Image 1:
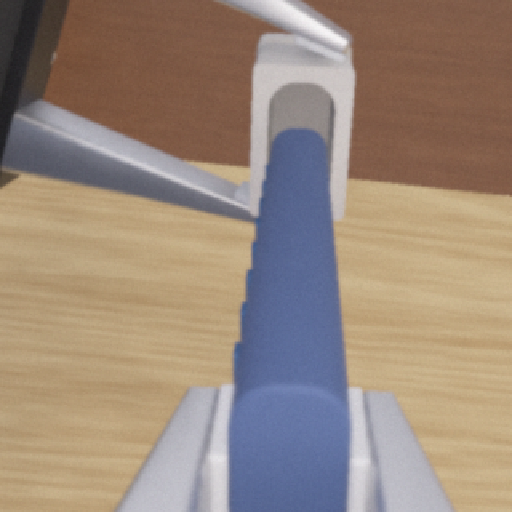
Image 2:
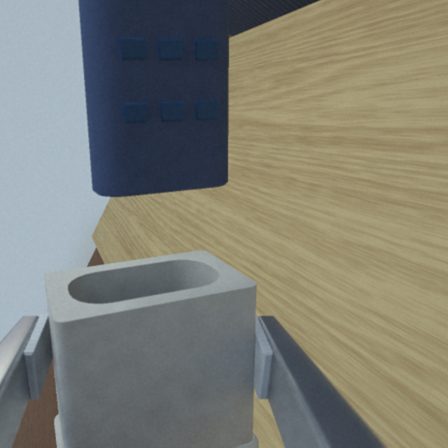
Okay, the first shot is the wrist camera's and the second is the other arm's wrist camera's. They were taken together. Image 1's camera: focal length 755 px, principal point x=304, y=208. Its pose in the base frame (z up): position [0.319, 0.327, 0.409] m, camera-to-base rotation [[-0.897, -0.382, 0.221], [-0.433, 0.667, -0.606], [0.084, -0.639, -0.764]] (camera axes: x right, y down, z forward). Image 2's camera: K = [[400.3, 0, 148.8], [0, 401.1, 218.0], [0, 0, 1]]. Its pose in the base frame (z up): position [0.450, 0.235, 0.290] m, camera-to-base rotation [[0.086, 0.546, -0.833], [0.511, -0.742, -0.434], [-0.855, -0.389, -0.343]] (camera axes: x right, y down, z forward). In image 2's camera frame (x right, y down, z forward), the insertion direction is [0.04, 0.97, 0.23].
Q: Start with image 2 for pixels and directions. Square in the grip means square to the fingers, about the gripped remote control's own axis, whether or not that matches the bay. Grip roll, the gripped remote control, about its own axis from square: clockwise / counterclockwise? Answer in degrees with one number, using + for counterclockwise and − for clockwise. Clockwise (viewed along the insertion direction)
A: 0
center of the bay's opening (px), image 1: x=300, y=144
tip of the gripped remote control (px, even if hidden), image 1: x=297, y=185
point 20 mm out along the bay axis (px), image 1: x=299, y=165
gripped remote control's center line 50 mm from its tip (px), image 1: x=295, y=263
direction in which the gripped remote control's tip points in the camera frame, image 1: [0.00, -0.35, 0.94]
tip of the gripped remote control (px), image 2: x=161, y=187
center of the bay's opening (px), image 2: x=144, y=279
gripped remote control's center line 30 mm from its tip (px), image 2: x=157, y=50
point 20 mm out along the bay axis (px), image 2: x=141, y=198
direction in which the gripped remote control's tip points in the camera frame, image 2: [0.04, 0.97, 0.23]
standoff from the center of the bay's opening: 22.1 mm
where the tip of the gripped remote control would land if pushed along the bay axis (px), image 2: x=164, y=276
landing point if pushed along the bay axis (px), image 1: x=298, y=161

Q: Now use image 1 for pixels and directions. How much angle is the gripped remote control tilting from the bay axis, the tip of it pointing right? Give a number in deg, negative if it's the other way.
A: 0
